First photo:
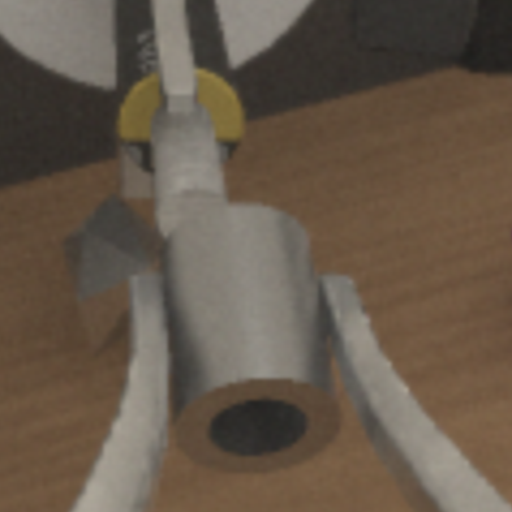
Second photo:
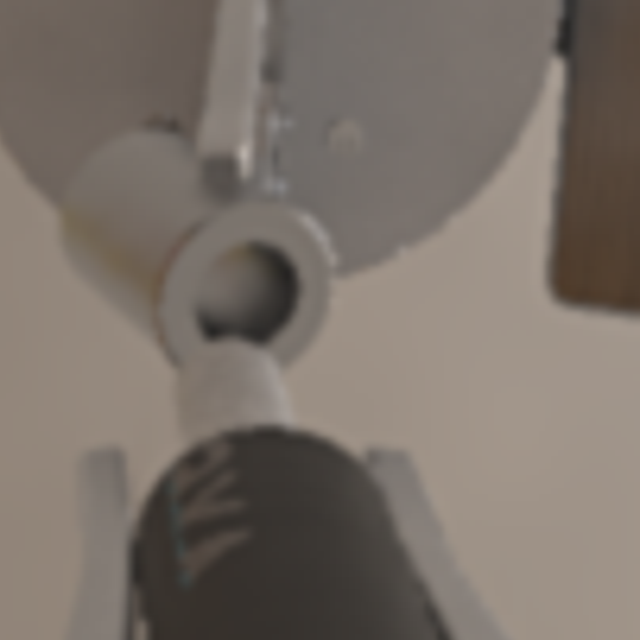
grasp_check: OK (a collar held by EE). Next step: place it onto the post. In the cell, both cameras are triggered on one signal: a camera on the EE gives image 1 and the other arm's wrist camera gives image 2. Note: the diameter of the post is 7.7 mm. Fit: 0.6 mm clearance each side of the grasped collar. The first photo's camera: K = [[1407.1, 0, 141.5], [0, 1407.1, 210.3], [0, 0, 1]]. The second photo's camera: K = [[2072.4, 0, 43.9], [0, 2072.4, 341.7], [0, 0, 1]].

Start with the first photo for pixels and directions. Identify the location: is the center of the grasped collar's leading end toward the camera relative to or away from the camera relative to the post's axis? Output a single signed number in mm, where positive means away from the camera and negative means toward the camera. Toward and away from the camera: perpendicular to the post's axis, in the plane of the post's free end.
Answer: -1.8
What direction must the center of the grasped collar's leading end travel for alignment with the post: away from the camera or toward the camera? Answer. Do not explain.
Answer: Away
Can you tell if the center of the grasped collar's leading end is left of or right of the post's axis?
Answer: Right
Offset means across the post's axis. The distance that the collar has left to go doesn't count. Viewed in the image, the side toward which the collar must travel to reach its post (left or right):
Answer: Left
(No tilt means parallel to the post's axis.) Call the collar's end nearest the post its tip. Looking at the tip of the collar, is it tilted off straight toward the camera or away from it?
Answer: Toward
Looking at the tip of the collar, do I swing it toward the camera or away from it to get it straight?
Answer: Away
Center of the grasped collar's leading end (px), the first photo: [234, 253]
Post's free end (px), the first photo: [194, 220]
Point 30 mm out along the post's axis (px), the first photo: [217, 377]
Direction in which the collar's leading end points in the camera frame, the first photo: [-0.06, -0.73, 0.68]
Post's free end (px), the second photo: [227, 390]
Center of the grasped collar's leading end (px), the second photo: [247, 297]
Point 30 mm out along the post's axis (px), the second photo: [198, 262]
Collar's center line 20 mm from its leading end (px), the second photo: [145, 219]
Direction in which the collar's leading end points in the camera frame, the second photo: [0.34, 0.35, -0.87]
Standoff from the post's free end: 11.6 mm
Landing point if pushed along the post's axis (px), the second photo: [262, 350]
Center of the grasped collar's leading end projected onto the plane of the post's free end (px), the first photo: [224, 200]
